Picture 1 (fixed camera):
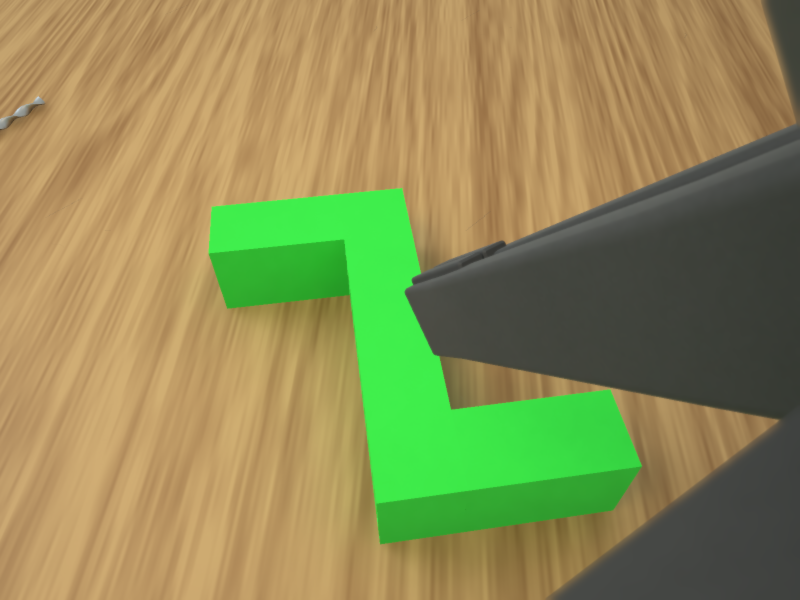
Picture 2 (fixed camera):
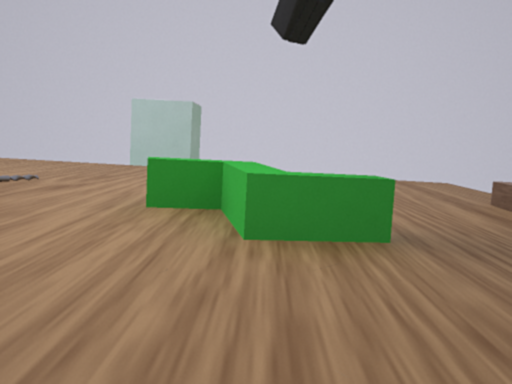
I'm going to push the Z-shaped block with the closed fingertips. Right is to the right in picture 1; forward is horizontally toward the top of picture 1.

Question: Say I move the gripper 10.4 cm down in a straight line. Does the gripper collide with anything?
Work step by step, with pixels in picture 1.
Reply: Path of the gripper's tip: (448, 308) to (432, 498)
Height above the table: 10.8 cm to 0.4 cm
After 6.9 cm, a finger hits the Z-shaped block at (446, 478).
Answer: Yes
